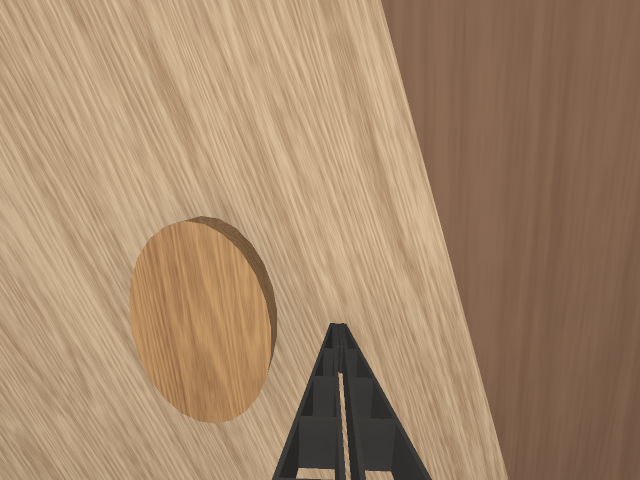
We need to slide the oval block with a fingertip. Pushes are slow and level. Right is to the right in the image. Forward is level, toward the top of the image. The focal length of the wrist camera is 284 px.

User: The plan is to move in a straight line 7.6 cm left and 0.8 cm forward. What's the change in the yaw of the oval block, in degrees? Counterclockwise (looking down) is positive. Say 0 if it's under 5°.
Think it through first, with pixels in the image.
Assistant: The push goes from [337, 335] to [212, 321].
In the image, it goes mostly left.
The center of mass is at [208, 321].
The push's line passes through the center of mass.
Pushing left, through the center of mass, slides it with almost no turn.
Answer: 0
